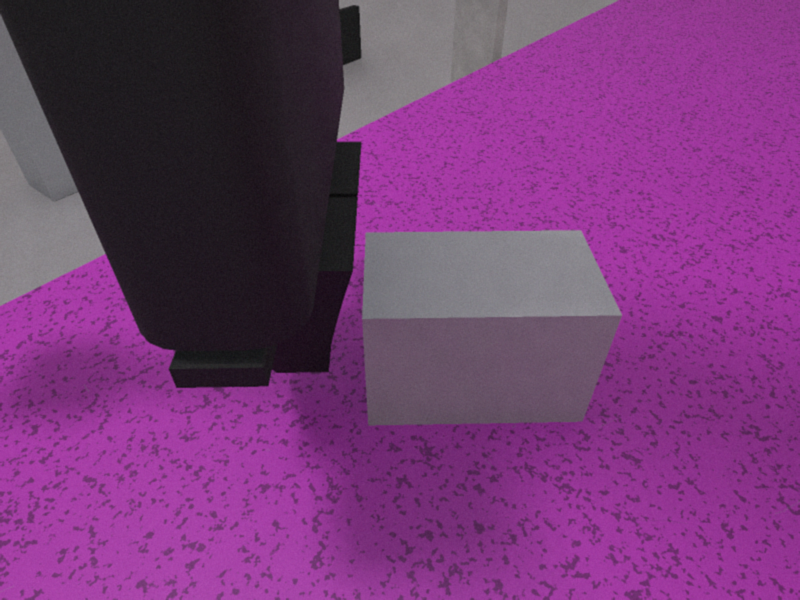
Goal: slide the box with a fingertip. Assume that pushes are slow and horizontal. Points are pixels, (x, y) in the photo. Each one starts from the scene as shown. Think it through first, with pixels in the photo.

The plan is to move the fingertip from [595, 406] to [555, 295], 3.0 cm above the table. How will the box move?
Center of mass: [474, 327]
Looking along the push, its line passes 2.8 cm right of the center of mass.
Pushing on the right turns it counterclockwise.
Answer: It slides, and turns counterclockwise by about 50° (seen from above).

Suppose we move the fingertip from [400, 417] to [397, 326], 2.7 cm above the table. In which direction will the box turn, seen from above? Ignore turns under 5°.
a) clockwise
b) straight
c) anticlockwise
Center of mass: [474, 327]
Looking along the push, its line passes 2.6 cm left of the center of mass.
Pushing on the left turns it clockwise.
Answer: a

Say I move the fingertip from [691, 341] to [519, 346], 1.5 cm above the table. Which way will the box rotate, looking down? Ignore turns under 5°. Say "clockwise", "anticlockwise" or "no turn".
Center of mass: [474, 327]
The line of the push goes through the center of mass.
That leaves almost no lever to turn it.
Answer: no turn

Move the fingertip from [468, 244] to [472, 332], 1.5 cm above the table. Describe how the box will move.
Center of mass: [474, 327]
The line of the push goes through the center of mass.
That leaves almost no lever to turn it.
Answer: It slides along with almost no turn.

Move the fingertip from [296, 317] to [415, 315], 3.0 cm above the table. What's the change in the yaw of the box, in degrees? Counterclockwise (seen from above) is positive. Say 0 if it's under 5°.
Center of mass: [474, 327]
The line of the push goes through the center of mass.
That leaves almost no lever to turn it.
Answer: 0

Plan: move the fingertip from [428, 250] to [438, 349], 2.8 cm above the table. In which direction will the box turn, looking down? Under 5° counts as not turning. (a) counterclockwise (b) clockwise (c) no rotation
Center of mass: [474, 327]
Looking along the push, its line passes 1.3 cm right of the center of mass.
Pushing on the right turns it counterclockwise.
Answer: a

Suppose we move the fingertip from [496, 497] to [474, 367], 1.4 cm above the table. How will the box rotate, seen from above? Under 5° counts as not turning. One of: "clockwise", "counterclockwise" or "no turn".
Center of mass: [474, 327]
The line of the push goes through the center of mass.
That leaves almost no lever to turn it.
Answer: no turn

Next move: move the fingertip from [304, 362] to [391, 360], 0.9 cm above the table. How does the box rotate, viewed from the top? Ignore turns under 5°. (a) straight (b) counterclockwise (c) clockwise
Center of mass: [474, 327]
The line of the push goes through the center of mass.
That leaves almost no lever to turn it.
Answer: a
